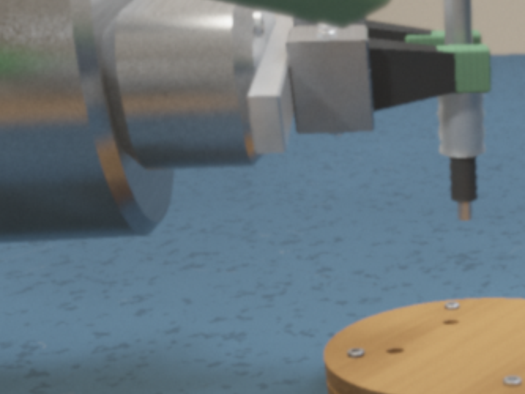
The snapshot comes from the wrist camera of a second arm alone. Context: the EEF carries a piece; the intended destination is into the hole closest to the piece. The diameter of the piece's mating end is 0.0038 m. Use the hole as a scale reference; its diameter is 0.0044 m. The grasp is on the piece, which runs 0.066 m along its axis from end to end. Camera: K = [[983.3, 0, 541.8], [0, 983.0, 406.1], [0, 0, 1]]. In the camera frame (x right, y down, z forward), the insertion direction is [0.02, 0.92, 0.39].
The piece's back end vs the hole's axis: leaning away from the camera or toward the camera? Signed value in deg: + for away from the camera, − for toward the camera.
-8
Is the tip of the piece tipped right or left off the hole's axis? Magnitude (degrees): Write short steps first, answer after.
Tip at (464, 218)
50 mm back along its center line: (457, 13)
If it were straight, that would be at (455, 10)
The difference has a component of 2.3 px right
At about 4.25 px/mm, that's 2.3 / 4.25 = 0.5 mm
Its back end leans asin(0.5 / 50) = 1° that way, so its tip points left
Answer: 1° left
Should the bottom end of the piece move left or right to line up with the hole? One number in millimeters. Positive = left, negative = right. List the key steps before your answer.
Tip at (464, 218), hole at (450, 321)
Gap along the axis ≈ 27.3 mm
Pushed straight in, it lands at (469, 319)
Its miss has a component of 19.1 px right
Scale that way ≈ 3.73 px/mm
Offset = 19.1 / 3.73 = 5.1 mm
Answer: 5.1
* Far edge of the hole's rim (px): (450, 319)
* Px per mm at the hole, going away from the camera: 1.1
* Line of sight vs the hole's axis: 72°
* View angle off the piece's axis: 70°
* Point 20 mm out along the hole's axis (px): (446, 248)
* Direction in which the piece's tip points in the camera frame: [-0.01, 0.86, 0.52]
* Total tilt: 8°
